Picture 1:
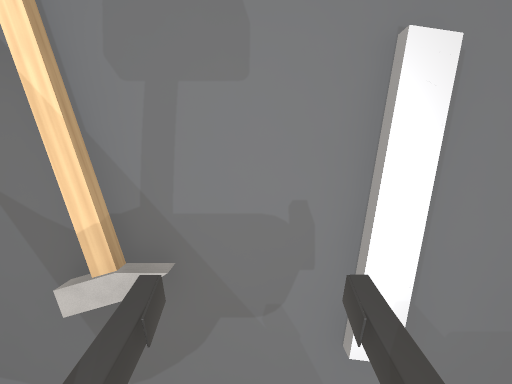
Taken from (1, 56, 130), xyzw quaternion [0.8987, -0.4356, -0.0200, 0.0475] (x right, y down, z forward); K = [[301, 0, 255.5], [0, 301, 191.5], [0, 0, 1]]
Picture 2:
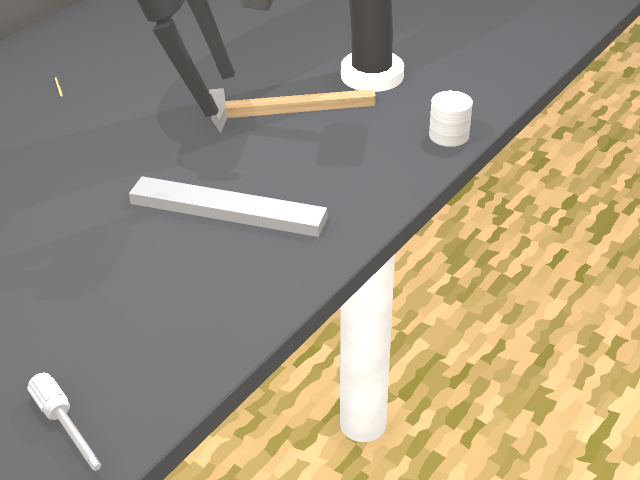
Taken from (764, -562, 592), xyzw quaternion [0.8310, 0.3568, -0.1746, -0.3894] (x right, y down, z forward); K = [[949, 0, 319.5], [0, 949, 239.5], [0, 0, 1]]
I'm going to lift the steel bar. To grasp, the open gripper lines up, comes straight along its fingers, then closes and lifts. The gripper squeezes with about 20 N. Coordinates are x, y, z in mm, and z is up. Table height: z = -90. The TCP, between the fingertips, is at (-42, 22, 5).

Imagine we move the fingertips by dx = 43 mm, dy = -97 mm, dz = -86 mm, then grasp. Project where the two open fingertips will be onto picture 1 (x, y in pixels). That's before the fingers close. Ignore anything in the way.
(341, 272) and (448, 272)

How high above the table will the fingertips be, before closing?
9 mm

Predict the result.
It swings in the fingers, since they grip too far from its center of mass.

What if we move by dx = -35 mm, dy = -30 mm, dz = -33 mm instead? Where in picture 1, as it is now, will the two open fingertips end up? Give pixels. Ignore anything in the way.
(187, 342) and (327, 342)

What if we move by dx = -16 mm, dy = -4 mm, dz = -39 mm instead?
(173, 284) and (311, 284)

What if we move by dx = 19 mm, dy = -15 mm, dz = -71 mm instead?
(230, 234) and (347, 235)

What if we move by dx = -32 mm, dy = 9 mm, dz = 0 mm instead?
(104, 331) and (282, 330)
